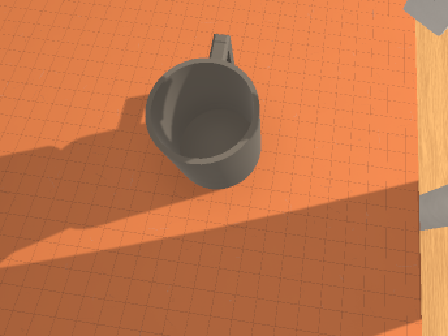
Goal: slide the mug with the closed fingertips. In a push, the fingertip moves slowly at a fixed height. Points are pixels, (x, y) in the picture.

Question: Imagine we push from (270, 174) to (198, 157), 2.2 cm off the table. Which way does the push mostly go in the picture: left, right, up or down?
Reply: left

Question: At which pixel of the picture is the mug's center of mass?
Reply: (214, 124)

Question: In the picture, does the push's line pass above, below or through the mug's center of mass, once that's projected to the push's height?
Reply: Below it

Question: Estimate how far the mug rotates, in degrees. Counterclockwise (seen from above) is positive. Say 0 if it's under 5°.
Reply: -42
